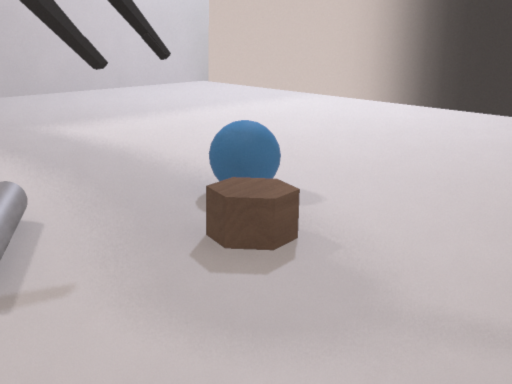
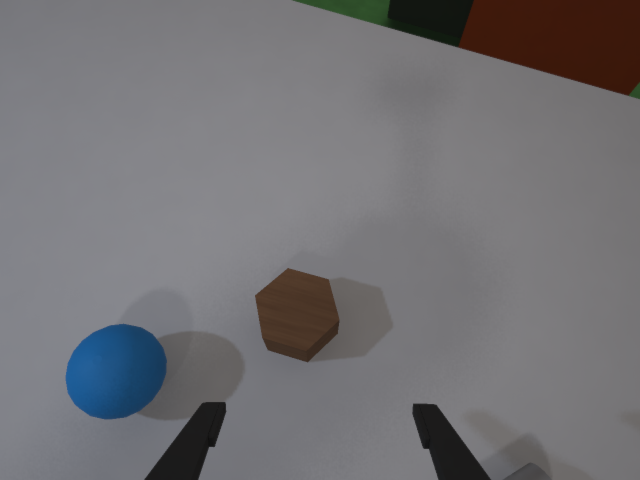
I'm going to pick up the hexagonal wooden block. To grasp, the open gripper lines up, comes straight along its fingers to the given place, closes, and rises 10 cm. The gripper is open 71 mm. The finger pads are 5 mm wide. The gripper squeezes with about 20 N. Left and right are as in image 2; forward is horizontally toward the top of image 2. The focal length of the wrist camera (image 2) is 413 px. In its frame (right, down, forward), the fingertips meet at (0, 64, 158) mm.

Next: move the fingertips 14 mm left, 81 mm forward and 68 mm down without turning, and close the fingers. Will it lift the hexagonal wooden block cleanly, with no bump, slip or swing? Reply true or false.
false

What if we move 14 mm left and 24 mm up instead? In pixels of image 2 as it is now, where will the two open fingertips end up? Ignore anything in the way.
(169, 397) and (384, 398)

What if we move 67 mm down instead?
(251, 422) and (387, 423)

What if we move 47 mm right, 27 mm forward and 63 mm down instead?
(341, 367) and (470, 368)

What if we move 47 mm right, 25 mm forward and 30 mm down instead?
(343, 358) and (493, 359)

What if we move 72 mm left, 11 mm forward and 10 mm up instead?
(32, 371) and (222, 372)

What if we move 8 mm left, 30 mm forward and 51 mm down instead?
(237, 358) and (372, 359)

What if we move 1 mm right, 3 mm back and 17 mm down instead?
(235, 420) and (407, 421)
